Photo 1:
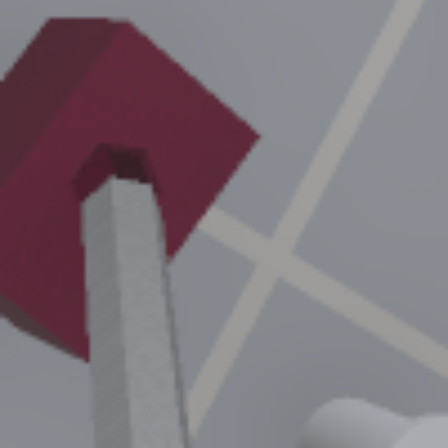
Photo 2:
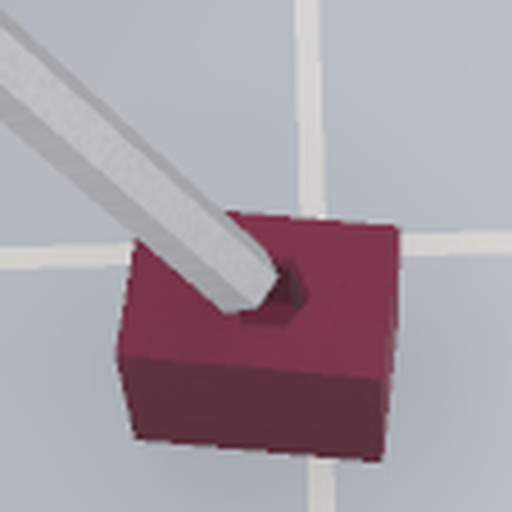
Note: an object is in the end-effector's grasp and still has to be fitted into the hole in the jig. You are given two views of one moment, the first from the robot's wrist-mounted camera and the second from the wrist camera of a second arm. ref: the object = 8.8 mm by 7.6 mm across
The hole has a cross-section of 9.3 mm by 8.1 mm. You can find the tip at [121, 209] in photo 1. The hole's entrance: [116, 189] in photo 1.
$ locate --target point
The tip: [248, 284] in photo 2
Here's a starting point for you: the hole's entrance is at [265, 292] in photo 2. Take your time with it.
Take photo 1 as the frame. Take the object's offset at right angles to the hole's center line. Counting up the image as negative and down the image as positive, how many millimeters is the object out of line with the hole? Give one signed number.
+1.9 mm
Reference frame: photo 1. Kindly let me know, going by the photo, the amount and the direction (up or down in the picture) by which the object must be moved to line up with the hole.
Up, 1.9 mm
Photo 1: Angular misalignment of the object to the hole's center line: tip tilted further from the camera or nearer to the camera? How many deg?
13° further
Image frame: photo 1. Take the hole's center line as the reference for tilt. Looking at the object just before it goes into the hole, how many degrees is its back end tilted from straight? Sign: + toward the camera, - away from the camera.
+13°
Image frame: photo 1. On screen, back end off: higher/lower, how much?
Lower, 26°
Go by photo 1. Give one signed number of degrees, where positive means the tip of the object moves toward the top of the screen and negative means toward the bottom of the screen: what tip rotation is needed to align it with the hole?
-26
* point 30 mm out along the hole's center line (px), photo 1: [235, 219]
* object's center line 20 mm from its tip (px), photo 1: [130, 306]
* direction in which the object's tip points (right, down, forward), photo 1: [-0.02, -0.42, 0.91]
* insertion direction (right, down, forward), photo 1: [-0.36, -0.05, 0.93]
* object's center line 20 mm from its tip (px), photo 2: [153, 200]
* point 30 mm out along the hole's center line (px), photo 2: [253, 161]
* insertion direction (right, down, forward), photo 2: [0.00, 0.45, 0.89]
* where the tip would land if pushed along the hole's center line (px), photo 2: [249, 295]
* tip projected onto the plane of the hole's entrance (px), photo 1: [111, 207]
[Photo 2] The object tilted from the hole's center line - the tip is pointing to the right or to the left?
right
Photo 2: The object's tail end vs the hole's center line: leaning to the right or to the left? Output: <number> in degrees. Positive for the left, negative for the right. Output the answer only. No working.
28
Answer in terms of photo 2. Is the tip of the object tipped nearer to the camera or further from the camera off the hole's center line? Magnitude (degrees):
7° nearer
